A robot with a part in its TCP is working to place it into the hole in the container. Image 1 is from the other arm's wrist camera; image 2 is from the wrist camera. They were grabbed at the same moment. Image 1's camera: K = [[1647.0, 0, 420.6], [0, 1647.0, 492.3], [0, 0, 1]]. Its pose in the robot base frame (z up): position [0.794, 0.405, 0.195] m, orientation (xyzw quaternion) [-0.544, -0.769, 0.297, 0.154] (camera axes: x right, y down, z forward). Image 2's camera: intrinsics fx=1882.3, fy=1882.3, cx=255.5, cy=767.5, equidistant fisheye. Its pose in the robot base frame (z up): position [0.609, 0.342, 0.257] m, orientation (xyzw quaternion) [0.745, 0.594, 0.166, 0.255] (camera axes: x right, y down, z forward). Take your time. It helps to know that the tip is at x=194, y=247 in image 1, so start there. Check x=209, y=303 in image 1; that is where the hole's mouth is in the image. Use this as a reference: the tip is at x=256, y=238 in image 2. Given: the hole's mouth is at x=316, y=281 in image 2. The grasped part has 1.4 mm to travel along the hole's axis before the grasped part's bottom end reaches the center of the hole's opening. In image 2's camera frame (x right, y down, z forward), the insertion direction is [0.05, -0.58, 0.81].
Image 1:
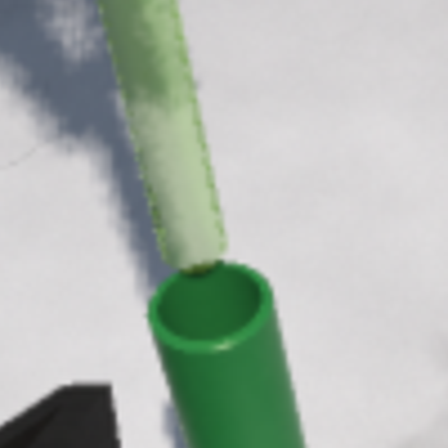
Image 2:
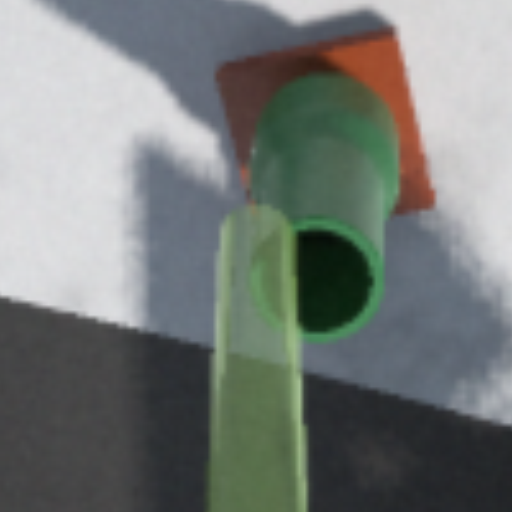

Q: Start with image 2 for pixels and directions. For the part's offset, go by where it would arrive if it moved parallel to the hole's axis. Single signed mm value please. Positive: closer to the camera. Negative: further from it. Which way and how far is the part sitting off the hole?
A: 4.7
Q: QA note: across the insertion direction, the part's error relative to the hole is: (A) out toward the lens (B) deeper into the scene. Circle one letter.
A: A
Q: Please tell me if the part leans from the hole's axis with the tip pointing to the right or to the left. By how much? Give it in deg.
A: Left, 3.2°
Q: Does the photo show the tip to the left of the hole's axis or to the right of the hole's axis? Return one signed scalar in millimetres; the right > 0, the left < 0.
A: -7.0
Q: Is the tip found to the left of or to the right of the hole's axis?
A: Left
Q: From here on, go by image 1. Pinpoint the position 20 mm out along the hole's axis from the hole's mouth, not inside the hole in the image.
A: x=174, y=169
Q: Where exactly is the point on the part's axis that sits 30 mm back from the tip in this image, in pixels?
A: x=147, y=44
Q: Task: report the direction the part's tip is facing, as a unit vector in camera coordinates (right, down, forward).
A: [0.05, 0.59, 0.81]
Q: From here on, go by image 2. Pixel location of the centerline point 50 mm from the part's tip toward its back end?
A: x=256, y=443
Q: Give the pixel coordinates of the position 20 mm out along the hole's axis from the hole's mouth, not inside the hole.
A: x=311, y=350
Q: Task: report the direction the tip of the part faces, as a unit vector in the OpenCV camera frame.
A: [0.00, -0.59, 0.80]
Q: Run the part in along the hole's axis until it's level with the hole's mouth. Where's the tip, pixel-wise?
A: x=257, y=234
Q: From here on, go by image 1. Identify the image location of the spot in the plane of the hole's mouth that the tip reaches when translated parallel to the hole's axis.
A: x=196, y=256
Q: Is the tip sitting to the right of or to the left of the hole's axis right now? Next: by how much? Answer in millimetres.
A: Left, 0.1 mm
